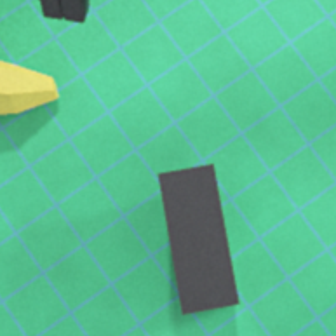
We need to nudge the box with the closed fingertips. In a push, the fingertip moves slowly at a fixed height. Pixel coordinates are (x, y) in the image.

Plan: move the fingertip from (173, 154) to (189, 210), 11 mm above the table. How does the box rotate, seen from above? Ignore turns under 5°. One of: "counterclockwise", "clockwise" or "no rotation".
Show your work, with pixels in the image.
In the image, it goes mostly down.
The center of mass is at (199, 244). Projected to the push's height, it's at (200, 248).
The push's line passes through the center of mass.
Pushing down, through the center of mass, slides it with almost no turn.
Answer: no rotation
